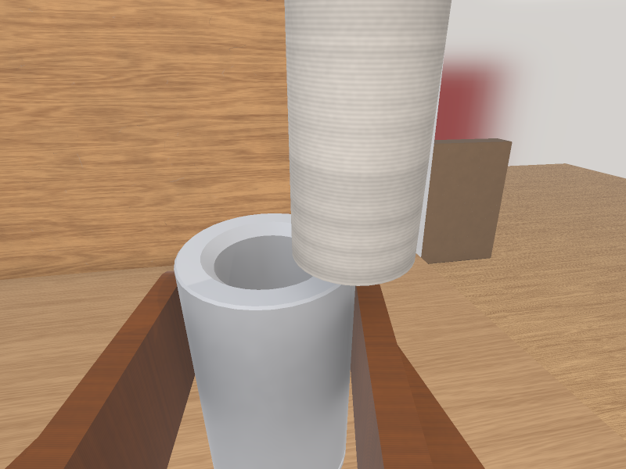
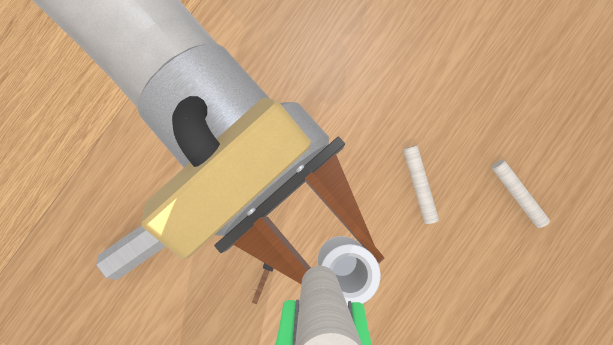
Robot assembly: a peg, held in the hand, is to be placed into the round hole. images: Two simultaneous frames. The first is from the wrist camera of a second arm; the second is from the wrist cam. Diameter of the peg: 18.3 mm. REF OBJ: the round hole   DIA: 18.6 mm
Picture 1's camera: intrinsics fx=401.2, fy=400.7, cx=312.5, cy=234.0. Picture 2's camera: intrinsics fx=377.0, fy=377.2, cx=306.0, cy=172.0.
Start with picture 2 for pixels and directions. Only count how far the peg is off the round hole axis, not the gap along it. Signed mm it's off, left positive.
16 mm
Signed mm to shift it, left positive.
-16 mm
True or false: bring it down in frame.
False
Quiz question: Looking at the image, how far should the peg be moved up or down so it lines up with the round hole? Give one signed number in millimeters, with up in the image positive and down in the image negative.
+4 mm
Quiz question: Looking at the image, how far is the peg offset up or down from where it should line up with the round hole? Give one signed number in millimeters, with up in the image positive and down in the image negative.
-4 mm
